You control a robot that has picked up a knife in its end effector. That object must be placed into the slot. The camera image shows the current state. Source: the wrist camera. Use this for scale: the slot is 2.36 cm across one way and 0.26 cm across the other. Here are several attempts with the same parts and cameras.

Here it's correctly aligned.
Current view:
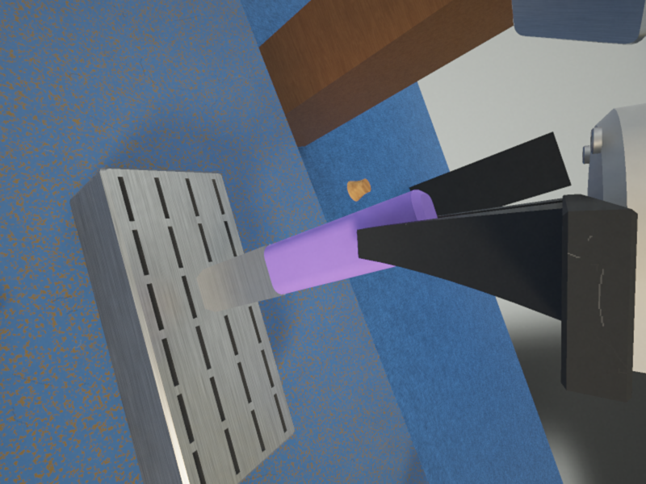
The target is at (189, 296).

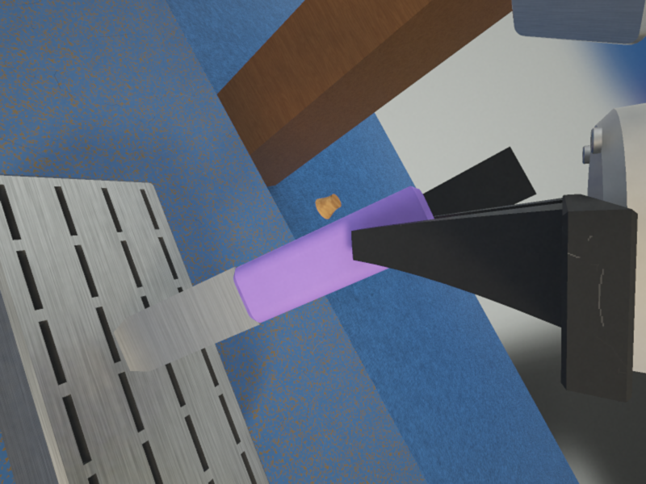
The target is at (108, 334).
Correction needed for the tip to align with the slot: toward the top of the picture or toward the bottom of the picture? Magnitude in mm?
8.7 mm up
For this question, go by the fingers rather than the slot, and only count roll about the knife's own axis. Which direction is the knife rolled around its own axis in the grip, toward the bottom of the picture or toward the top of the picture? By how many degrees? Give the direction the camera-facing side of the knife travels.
6 degrees down
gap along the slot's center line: 6.5 mm

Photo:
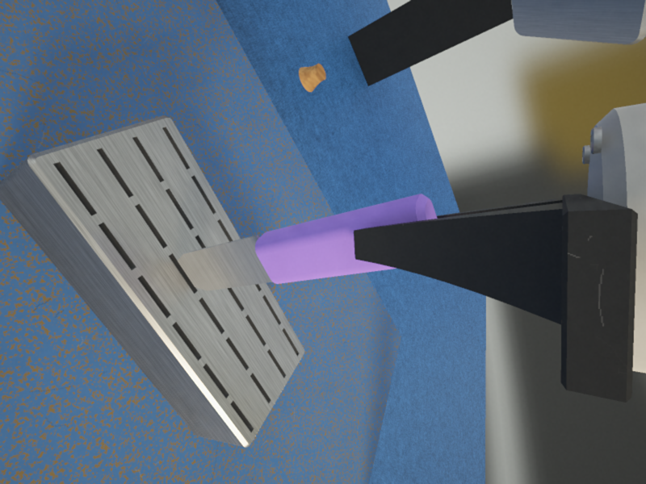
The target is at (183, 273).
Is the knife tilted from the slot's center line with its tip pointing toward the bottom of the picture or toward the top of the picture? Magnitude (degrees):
0 degrees
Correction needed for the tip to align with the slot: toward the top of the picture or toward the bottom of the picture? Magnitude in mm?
0.4 mm up
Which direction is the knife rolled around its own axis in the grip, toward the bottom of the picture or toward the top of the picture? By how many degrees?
24 degrees down
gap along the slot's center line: 2.3 mm
